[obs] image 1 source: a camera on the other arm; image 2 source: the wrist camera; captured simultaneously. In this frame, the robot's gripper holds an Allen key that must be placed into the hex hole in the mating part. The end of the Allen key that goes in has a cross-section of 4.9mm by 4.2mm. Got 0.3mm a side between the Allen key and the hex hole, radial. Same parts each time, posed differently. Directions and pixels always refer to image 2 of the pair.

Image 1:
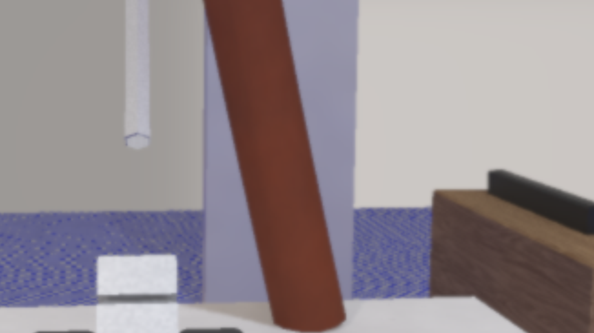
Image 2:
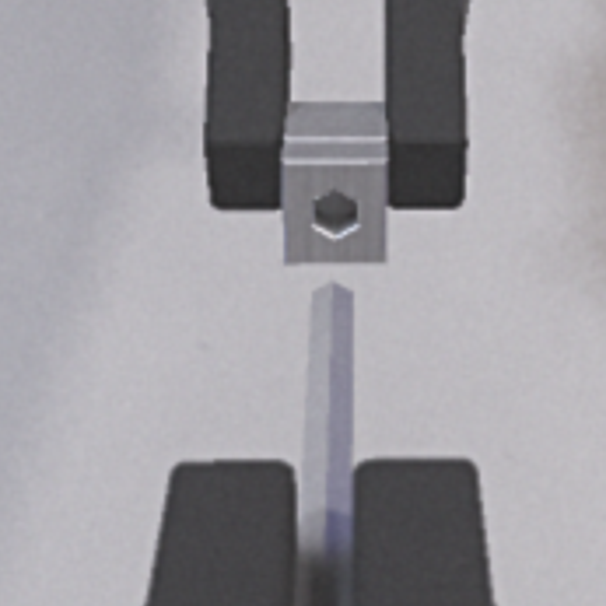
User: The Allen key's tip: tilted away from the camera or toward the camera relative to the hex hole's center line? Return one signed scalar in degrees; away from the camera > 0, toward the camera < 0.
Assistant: 0.0
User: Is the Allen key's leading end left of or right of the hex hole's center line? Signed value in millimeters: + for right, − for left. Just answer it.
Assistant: 0.0
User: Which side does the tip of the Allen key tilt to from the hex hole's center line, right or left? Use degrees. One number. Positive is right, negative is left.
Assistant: 0.0
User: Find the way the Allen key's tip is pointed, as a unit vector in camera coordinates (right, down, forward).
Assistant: [-0.04, -0.30, 0.95]

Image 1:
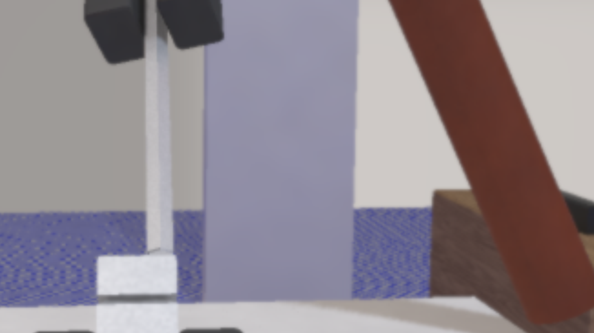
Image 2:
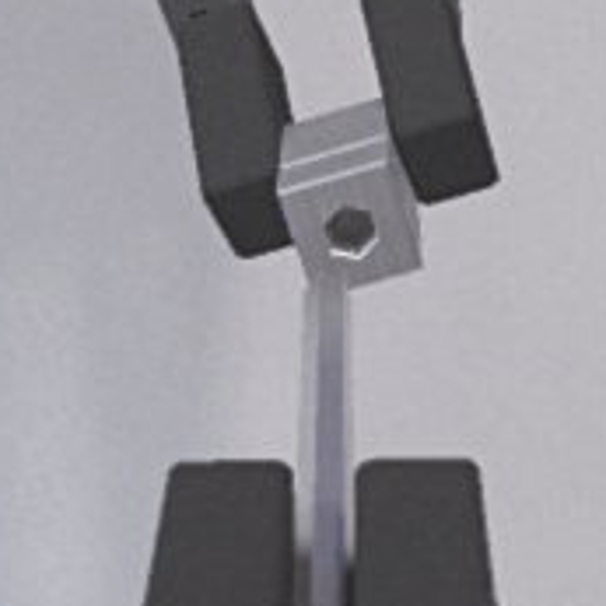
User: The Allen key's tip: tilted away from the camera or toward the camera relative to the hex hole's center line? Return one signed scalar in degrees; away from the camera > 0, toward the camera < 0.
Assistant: -1.0
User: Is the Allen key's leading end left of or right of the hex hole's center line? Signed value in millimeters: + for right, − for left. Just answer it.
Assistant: -2.2
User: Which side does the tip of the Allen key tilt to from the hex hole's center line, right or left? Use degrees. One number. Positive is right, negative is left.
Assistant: -0.4
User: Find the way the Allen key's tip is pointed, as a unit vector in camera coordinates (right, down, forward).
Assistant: [-0.04, -0.32, 0.95]
